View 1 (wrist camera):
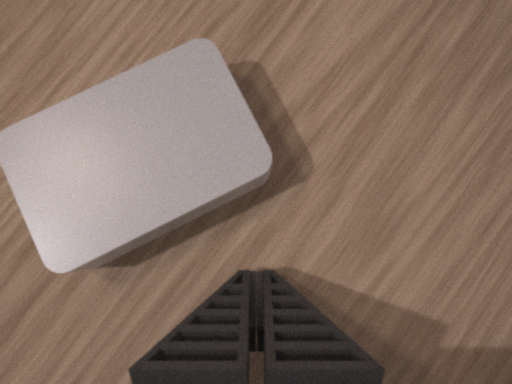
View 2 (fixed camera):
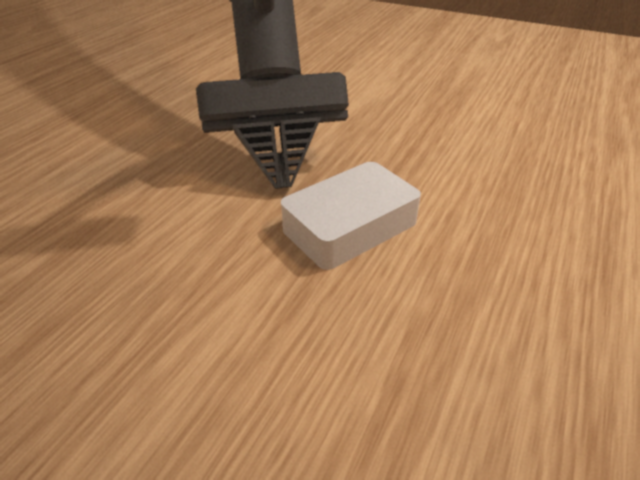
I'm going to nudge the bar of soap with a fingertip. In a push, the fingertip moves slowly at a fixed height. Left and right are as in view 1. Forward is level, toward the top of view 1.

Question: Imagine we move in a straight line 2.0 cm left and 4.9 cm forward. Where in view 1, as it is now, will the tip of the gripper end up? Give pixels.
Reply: (203, 150)

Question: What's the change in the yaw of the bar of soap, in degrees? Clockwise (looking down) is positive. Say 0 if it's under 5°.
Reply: -23
